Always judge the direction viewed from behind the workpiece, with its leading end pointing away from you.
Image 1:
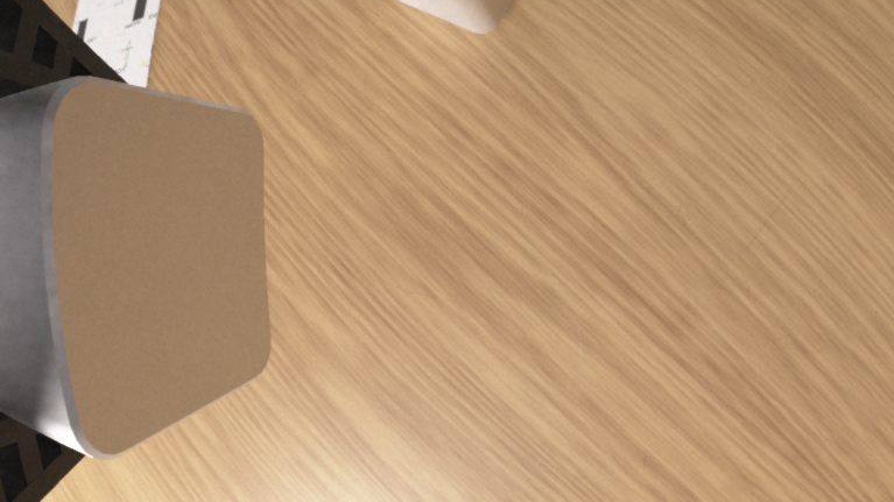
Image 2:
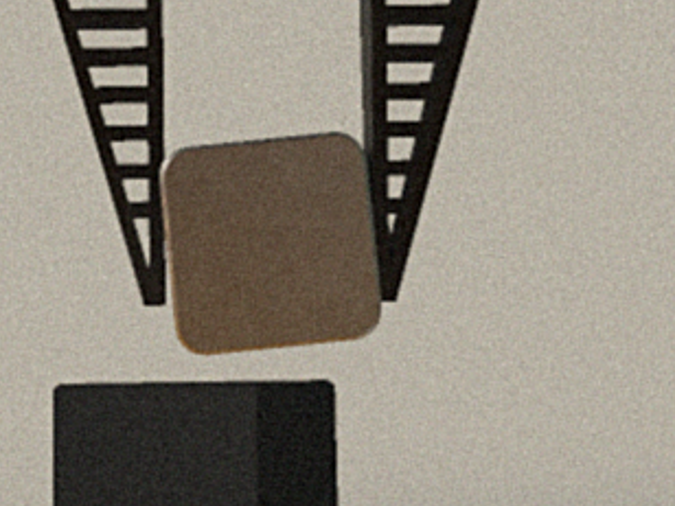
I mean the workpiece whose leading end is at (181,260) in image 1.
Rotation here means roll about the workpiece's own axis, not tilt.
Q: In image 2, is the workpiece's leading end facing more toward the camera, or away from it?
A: Toward
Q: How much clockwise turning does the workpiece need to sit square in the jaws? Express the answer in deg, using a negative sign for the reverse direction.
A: -5
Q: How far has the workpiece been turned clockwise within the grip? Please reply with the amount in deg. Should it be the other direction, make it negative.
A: 5
